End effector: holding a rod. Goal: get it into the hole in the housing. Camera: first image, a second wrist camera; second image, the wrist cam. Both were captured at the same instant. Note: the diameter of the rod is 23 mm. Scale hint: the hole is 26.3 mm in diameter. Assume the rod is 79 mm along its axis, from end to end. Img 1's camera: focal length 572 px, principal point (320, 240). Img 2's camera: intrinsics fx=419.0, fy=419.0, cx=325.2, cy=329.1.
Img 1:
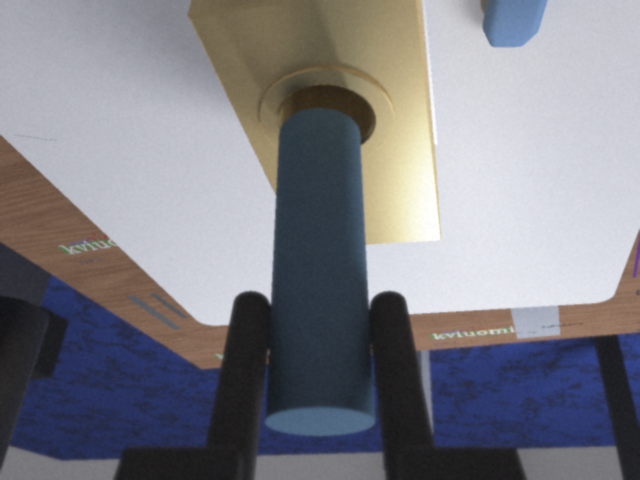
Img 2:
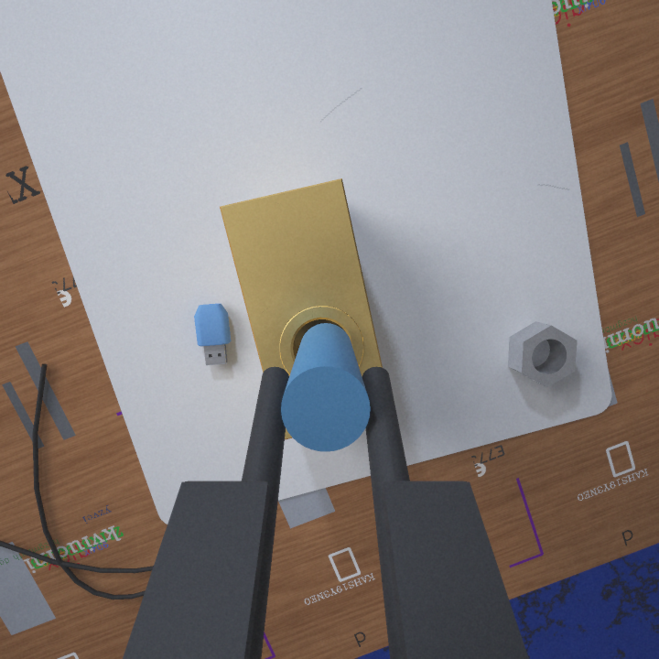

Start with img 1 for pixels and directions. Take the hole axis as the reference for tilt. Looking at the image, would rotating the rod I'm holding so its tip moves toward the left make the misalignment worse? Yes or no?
Yes

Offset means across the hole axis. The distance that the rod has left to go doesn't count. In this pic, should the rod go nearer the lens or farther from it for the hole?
Nearer
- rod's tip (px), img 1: (319, 137)
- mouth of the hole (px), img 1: (326, 122)
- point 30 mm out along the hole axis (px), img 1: (320, 208)
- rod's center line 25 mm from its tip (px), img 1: (319, 210)
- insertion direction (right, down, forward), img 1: [0.05, -0.85, 0.52]
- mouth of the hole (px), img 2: (321, 348)
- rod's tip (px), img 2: (325, 348)
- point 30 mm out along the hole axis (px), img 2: (325, 363)
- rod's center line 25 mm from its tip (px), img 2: (325, 361)
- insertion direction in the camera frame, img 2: [-0.05, -0.15, 0.99]
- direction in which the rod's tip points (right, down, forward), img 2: [0.00, -0.15, 0.99]
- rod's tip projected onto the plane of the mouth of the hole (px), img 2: (325, 346)
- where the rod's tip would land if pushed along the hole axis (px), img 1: (320, 123)
